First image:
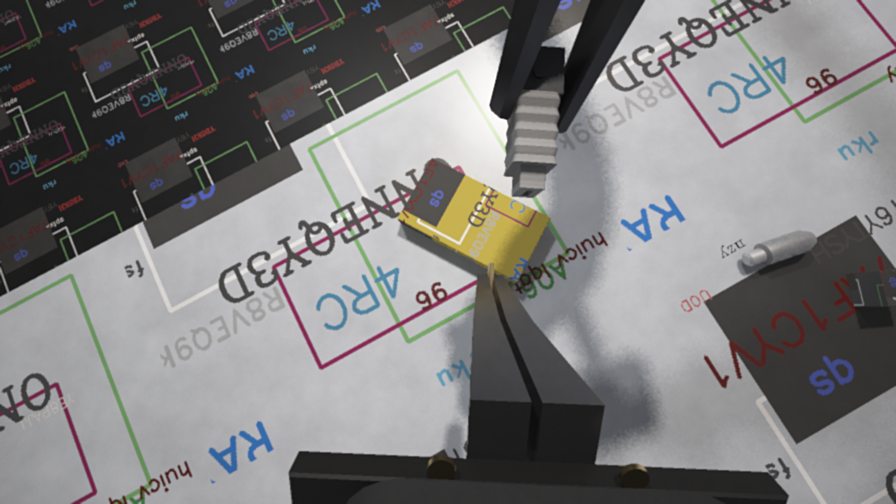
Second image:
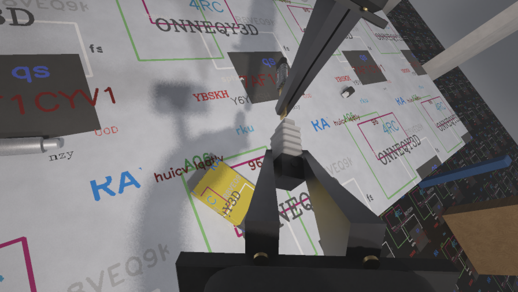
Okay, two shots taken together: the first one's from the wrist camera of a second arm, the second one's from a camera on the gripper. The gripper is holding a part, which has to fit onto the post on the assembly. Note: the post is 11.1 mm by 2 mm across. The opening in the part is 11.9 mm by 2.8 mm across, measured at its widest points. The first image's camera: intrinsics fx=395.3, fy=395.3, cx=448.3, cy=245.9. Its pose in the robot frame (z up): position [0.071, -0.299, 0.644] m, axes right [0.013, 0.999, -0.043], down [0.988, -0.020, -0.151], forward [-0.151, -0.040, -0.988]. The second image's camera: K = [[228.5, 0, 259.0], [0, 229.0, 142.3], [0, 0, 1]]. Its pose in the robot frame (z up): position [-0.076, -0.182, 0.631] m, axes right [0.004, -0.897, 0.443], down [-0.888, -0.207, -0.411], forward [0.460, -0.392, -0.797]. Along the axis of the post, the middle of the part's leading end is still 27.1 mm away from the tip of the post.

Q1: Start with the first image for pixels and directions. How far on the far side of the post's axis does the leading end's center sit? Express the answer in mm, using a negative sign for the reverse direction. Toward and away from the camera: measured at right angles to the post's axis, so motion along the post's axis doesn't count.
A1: -18.8
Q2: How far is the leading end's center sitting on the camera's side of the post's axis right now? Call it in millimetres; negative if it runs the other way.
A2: 18.8
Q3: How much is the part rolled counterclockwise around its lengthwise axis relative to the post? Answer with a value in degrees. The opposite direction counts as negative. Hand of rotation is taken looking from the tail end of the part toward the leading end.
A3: 2
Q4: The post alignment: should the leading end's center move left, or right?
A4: left
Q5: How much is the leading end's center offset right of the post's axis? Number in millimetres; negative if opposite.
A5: 14.0
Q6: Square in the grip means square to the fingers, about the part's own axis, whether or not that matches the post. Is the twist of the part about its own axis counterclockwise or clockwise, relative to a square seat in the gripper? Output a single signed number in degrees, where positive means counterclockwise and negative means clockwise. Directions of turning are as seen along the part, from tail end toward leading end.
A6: -24
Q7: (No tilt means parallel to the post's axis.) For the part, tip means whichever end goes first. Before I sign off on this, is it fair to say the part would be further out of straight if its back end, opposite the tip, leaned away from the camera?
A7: No
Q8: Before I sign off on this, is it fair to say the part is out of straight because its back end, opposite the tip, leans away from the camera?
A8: No
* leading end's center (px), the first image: (527, 193)
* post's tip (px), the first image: (491, 263)
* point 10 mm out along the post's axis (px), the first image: (491, 241)
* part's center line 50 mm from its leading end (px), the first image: (533, 69)
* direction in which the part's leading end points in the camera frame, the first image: [-0.06, 1.00, -0.05]
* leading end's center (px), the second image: (284, 125)
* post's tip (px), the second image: (283, 117)
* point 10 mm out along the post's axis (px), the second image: (283, 125)
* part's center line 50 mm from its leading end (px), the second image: (286, 178)
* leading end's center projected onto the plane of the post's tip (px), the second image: (283, 101)
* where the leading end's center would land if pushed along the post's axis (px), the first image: (525, 262)
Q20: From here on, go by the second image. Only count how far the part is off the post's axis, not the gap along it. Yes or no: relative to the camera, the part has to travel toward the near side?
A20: No
